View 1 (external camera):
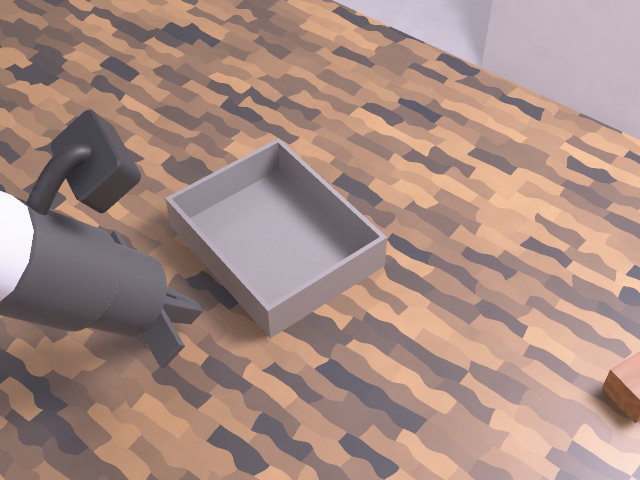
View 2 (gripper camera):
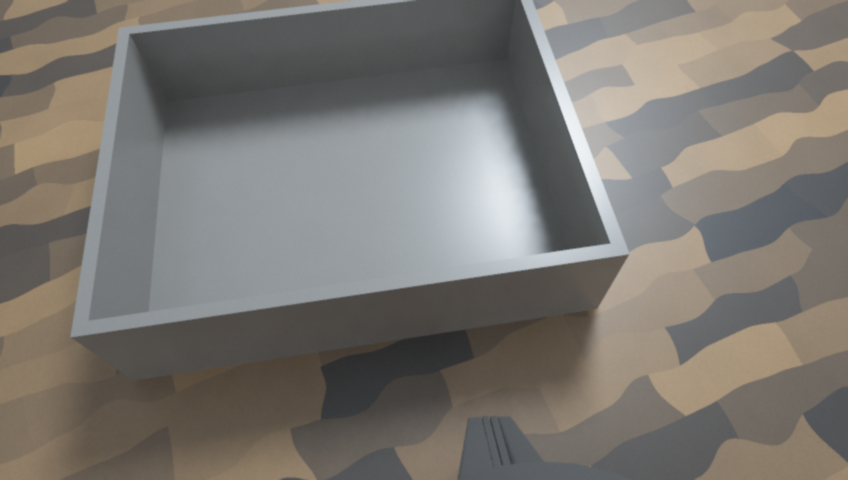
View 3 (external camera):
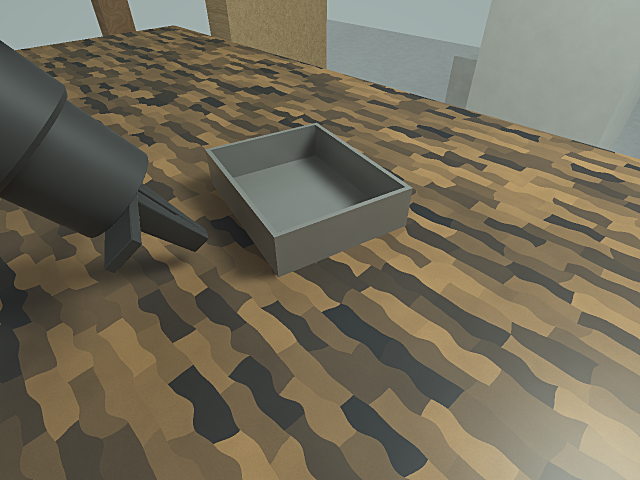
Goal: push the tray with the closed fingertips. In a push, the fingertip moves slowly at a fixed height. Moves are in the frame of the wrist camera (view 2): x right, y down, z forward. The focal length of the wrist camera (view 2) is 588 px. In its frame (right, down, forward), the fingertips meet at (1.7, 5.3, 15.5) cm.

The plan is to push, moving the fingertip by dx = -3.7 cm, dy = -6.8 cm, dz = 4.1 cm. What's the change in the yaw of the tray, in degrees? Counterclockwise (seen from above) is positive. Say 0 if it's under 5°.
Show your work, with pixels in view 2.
The push goes from (489, 442) to (364, 194).
In view 2, it goes mostly up.
The center of mass is at (349, 173). Projected to the push's height, it's at (347, 163).
The push's line passes through the center of mass.
Pushing up, through the center of mass, slides it with almost no turn.
Answer: 0

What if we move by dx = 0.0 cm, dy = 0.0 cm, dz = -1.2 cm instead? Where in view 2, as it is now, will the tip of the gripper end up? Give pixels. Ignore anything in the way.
(495, 459)

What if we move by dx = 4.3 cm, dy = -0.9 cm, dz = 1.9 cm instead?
(629, 389)

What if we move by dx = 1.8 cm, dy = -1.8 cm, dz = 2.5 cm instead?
(539, 353)
